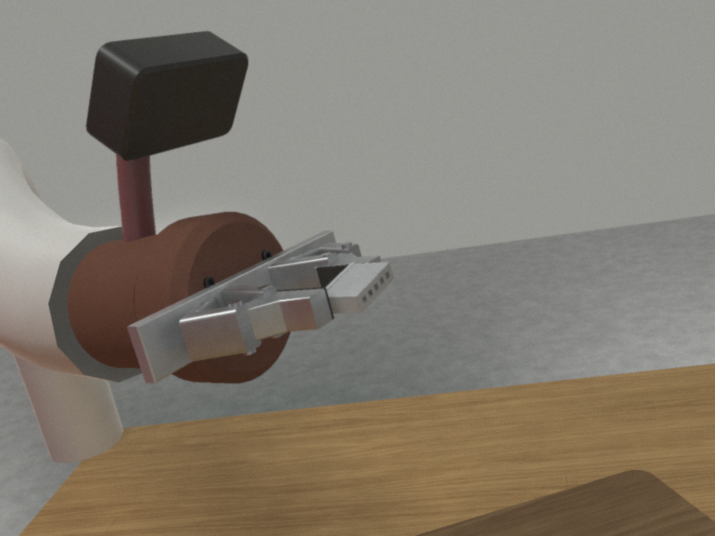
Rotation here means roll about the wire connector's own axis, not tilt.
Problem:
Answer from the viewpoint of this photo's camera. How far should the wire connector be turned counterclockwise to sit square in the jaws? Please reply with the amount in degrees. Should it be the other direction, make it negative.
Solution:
-11
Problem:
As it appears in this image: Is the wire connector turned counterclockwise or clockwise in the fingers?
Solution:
Counterclockwise
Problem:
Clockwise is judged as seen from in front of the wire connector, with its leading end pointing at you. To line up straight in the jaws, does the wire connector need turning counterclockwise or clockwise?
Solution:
Clockwise
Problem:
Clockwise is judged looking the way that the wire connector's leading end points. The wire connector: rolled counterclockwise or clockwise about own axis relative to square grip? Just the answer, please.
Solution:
Clockwise
